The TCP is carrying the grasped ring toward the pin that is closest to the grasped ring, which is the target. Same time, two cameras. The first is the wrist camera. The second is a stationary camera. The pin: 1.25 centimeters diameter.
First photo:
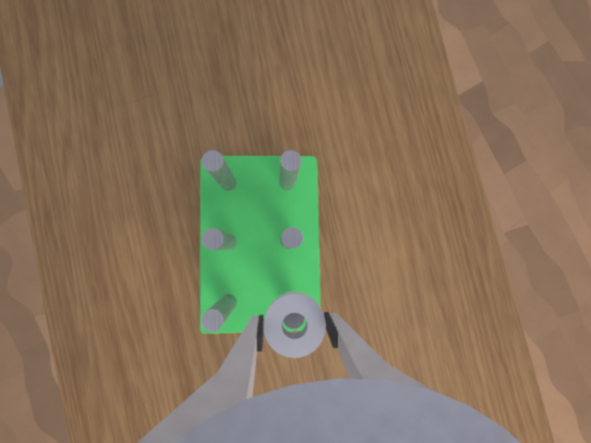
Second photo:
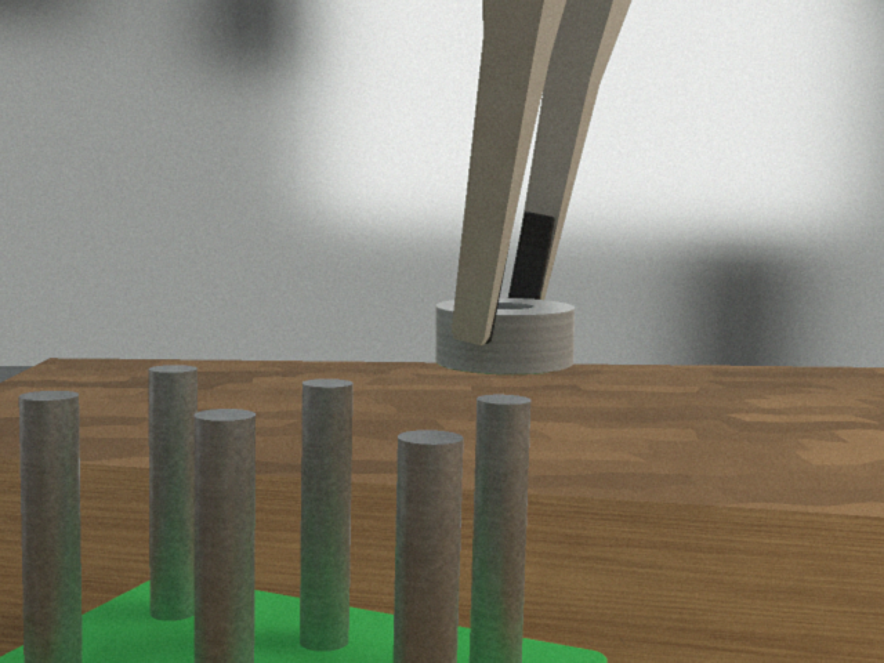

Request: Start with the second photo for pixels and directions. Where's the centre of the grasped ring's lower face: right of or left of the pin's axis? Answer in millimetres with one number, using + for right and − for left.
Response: -0.2

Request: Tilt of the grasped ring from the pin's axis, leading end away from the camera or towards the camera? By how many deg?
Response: Away, 2.0°
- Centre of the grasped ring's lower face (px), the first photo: (294, 320)
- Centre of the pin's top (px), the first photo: (293, 317)
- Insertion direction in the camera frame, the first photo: [-0.06, 0.08, 1.00]
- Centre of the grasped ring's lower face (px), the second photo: (504, 362)
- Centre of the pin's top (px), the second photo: (503, 399)
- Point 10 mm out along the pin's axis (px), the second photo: (505, 356)
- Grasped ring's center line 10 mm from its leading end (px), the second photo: (504, 319)
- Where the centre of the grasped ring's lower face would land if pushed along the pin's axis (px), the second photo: (502, 399)
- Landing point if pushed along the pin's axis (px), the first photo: (293, 317)

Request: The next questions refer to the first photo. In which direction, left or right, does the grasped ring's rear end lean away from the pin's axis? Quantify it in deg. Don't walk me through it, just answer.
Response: Left, 2.1°

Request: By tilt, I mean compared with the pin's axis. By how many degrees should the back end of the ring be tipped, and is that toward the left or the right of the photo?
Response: 2.1°, toward the right.
